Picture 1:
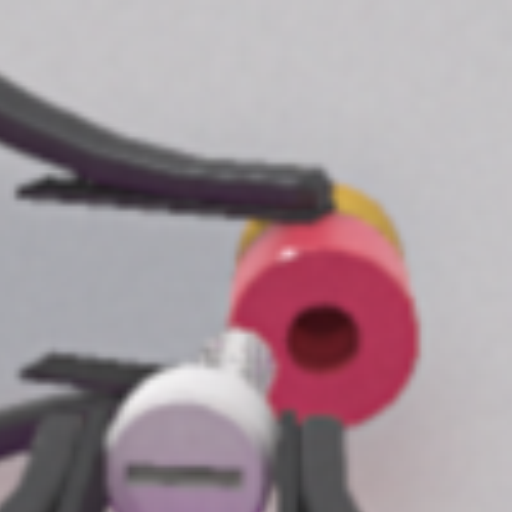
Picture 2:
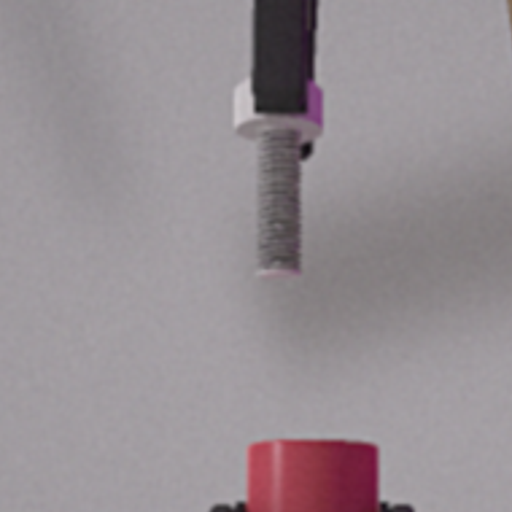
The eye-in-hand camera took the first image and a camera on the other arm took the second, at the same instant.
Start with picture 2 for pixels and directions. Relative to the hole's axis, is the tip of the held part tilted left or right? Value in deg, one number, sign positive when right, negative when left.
1
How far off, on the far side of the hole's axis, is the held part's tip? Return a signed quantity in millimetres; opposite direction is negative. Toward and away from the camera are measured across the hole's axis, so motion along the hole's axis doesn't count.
-9
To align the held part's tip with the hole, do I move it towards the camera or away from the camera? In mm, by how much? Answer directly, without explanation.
Away, 9 mm
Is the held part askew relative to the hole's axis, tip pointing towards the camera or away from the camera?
Away
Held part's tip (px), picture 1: [236, 366]
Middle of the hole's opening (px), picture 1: [323, 340]
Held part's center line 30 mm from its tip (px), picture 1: [189, 466]
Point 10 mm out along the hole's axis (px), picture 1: [324, 365]
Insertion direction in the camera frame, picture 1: [0.01, -0.18, 0.98]
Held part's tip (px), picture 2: [279, 275]
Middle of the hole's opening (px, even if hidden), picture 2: [313, 445]
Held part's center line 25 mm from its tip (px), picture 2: [279, 131]
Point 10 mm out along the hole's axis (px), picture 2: [313, 388]
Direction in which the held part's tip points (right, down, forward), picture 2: [0.01, 1.00, -0.07]
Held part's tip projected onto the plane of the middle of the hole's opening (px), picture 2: [277, 440]
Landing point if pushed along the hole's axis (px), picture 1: [244, 294]
